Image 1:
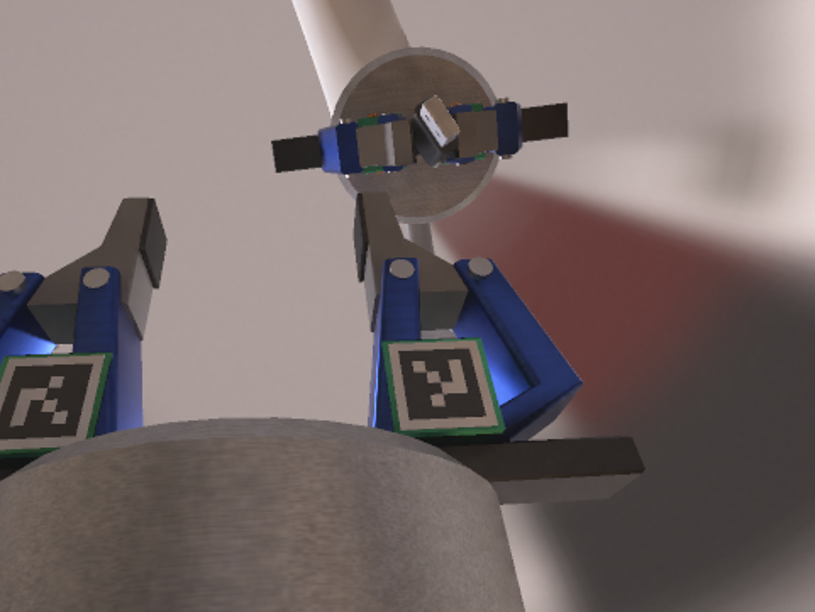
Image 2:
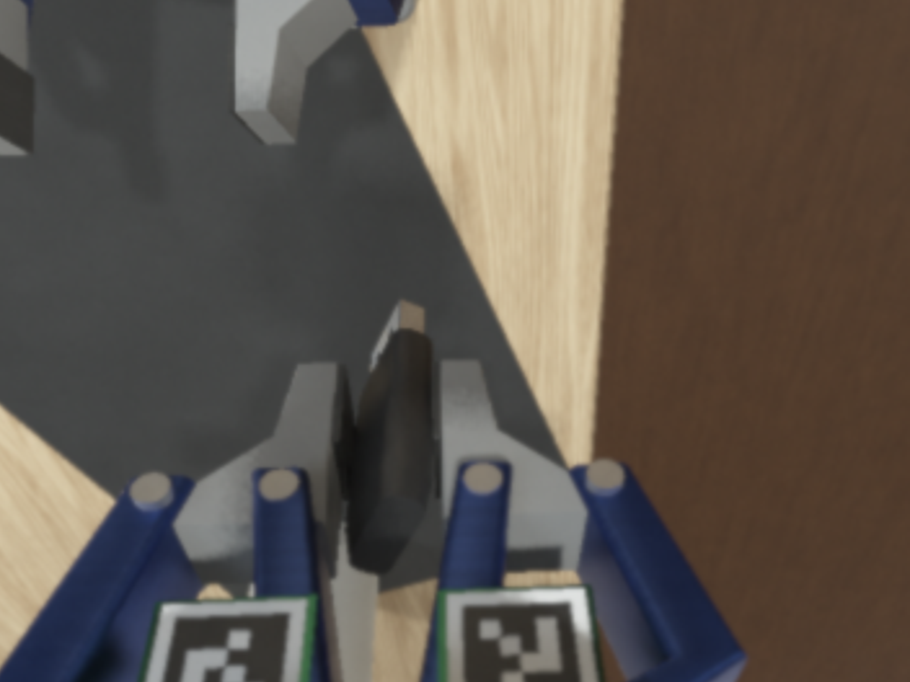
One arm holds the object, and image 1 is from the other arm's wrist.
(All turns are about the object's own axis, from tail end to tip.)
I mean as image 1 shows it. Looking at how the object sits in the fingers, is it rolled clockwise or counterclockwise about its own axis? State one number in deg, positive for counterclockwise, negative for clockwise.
27
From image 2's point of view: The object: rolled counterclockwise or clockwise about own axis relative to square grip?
clockwise
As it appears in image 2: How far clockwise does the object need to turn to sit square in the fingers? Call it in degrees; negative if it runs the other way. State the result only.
-27
